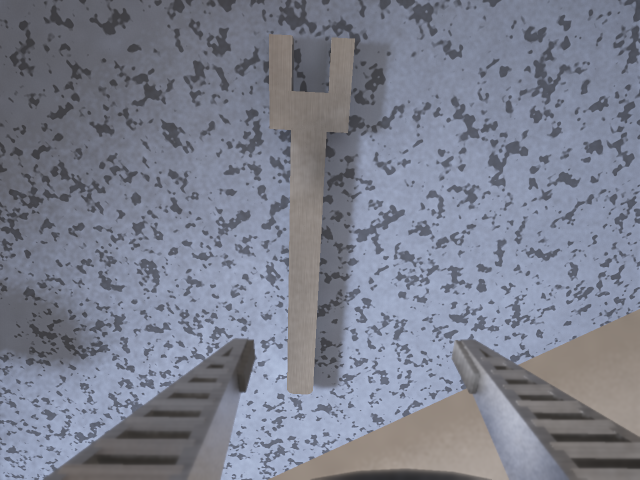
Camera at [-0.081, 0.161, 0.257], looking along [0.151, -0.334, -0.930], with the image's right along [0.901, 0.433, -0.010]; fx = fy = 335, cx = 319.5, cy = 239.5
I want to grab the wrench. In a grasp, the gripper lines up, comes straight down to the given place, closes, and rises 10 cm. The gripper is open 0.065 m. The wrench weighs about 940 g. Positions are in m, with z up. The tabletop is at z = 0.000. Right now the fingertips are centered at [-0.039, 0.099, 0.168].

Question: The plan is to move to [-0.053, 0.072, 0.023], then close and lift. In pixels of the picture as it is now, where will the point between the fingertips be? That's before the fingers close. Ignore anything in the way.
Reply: [304, 240]

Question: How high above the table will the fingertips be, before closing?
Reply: 0.023 m

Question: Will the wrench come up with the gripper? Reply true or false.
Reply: false
